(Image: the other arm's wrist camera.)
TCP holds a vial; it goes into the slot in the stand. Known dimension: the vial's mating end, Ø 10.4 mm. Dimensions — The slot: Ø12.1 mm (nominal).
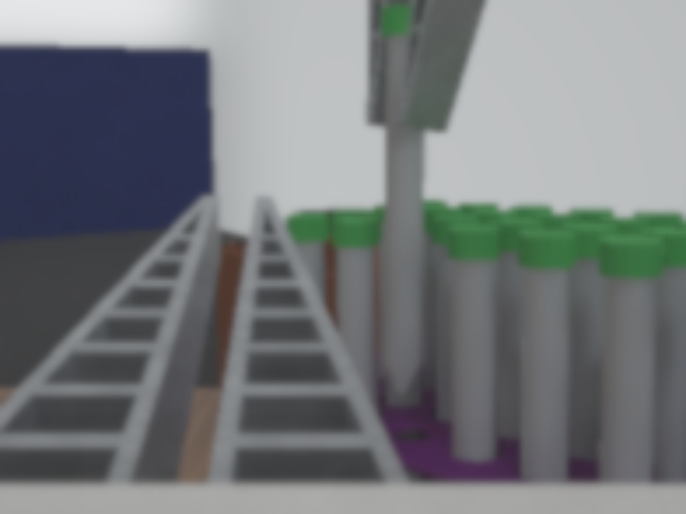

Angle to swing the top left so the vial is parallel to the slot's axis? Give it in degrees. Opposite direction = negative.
1
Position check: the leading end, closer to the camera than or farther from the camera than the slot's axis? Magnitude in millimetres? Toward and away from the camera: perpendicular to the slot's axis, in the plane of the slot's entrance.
Hard to tell from this view: probably between 6.0 mm closer and 6.0 mm farther. A closer look or another angle would help.
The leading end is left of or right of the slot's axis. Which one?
Left
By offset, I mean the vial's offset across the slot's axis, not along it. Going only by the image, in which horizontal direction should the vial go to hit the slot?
Rightward
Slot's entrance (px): [412, 431]
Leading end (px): [401, 392]
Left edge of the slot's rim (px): [390, 430]
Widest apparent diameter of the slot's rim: 45 px
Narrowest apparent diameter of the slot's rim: 16 px
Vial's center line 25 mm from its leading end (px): [402, 302]
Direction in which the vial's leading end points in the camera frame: [0.00, 0.99, 0.13]
